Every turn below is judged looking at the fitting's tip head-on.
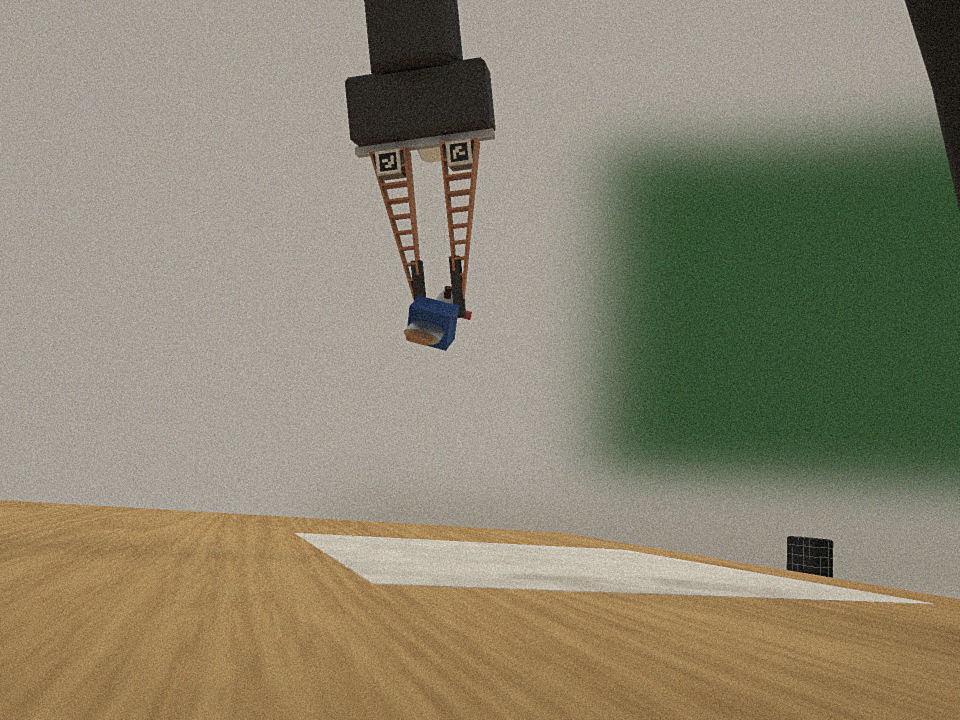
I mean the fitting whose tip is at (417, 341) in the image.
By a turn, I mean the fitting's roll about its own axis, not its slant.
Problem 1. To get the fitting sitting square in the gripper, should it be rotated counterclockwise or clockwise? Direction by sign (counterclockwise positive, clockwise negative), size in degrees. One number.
17.0
